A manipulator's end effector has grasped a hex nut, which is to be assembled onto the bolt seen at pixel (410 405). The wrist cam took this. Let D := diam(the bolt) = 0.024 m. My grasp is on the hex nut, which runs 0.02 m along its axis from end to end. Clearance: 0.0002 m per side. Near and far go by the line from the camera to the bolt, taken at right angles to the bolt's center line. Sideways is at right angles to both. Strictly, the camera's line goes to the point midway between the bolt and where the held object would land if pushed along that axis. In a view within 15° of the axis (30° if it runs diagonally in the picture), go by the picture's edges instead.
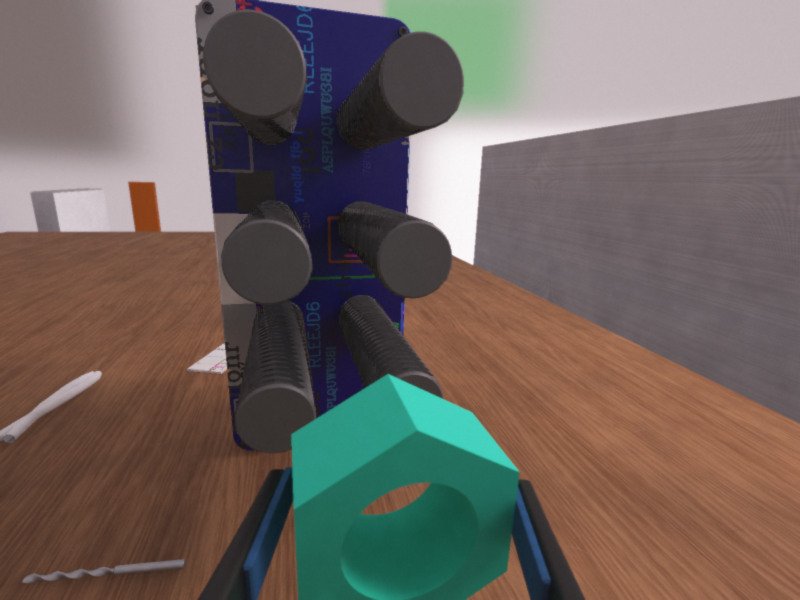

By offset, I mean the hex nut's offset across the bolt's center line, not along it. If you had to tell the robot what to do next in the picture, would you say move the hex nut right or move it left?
I'd say move it right.

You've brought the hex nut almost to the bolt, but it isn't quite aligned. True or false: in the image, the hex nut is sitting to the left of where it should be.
True

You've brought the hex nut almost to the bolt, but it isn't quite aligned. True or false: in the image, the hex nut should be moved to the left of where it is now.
False

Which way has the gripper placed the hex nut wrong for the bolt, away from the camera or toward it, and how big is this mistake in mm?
Toward the camera, 16.1 mm.

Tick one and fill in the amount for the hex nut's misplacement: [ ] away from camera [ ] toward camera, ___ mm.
Toward camera, 16.1 mm
